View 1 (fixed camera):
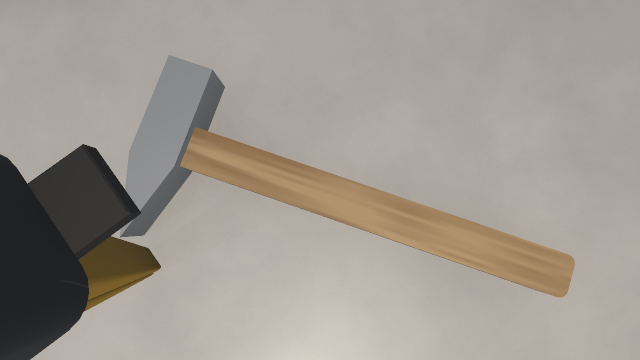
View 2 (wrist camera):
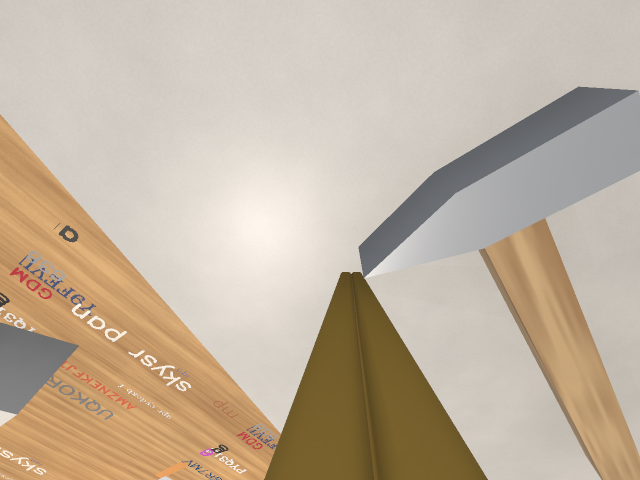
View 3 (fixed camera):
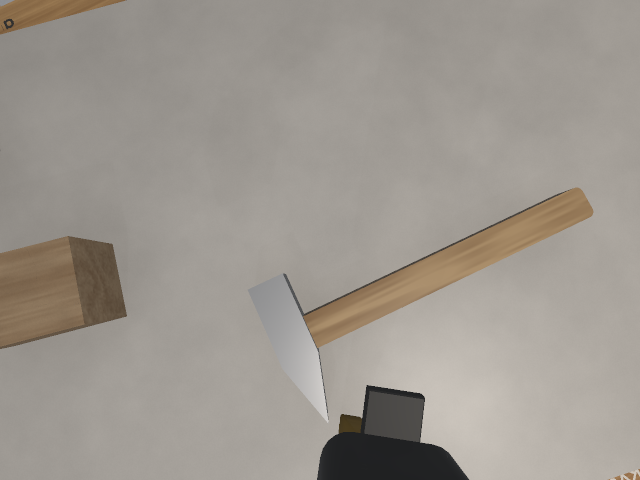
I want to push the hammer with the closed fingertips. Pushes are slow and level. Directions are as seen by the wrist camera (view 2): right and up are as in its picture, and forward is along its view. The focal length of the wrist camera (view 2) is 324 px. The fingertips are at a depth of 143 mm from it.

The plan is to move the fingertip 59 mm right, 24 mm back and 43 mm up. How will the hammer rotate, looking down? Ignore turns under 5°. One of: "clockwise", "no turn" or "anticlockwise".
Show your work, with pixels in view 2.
The push goes from (350, 282) to (517, 172).
In view 2, it goes mostly right.
The center of mass is at (510, 216). Projected to the push's height, it's at (503, 210).
The push's line passes above the center of mass.
Pushing right, above the center of mass, turns it clockwise.
Answer: clockwise
